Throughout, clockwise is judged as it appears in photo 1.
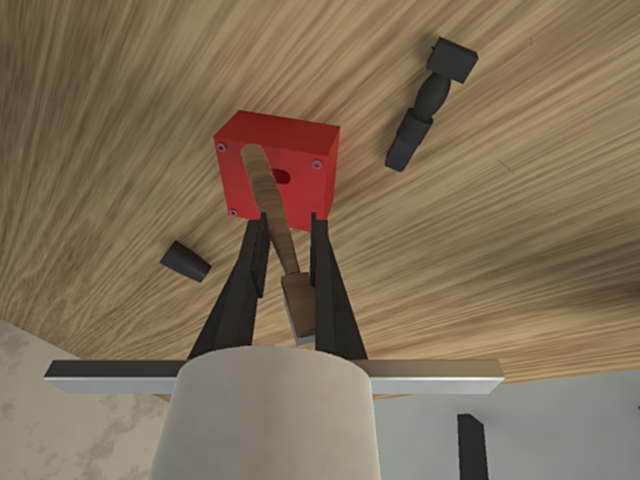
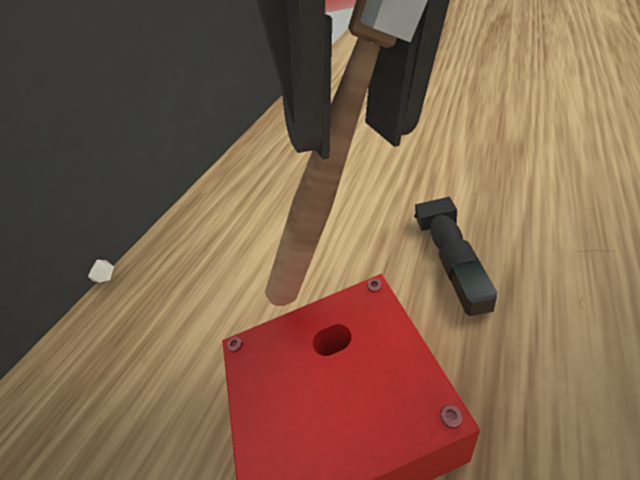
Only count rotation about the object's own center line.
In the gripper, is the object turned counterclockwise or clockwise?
Clockwise

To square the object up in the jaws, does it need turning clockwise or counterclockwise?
Counterclockwise
